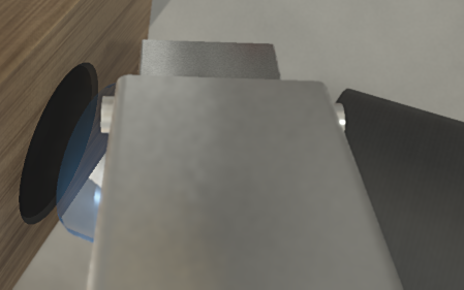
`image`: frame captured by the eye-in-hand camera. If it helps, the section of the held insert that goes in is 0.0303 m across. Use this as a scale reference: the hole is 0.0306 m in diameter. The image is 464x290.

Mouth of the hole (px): (61, 142)
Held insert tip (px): (96, 154)
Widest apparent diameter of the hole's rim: 162 px
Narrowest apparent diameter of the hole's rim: 50 px
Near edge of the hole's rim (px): (35, 133)
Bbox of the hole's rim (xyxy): [21, 67, 96, 218]
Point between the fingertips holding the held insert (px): (199, 170)
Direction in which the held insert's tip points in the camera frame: [-0.91, -0.24, 0.35]
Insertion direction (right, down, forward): [-0.93, -0.27, 0.25]
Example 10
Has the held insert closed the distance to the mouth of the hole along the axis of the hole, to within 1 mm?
No
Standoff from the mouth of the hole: 7.5 mm
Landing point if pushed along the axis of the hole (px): (61, 142)
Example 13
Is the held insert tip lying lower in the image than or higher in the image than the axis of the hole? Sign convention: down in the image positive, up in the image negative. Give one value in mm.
0.0
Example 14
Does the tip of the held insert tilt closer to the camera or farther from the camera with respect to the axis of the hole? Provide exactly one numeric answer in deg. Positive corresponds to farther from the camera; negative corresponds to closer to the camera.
+6
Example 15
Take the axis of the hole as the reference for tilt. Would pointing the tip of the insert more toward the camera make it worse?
No
